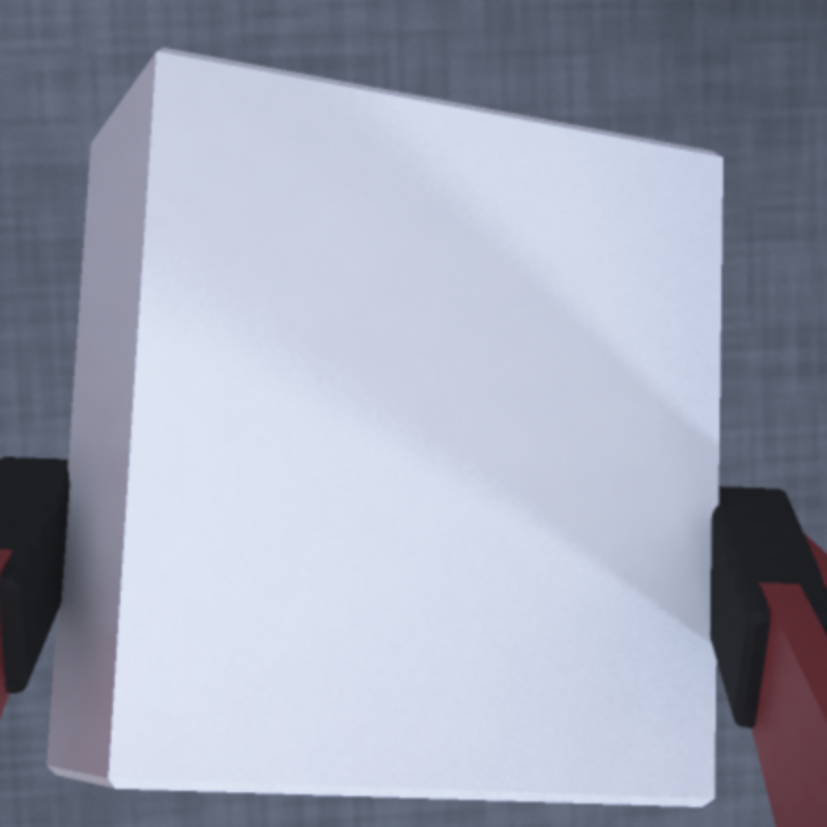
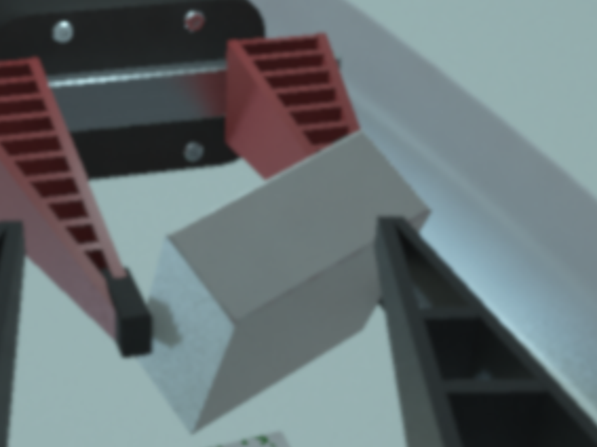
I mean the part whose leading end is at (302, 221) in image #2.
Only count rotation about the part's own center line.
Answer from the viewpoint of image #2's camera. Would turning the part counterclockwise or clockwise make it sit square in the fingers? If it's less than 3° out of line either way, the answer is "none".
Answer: clockwise
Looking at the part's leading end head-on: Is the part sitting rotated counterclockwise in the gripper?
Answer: yes
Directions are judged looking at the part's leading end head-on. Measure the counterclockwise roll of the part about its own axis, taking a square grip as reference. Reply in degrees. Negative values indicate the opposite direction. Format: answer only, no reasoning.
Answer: 23
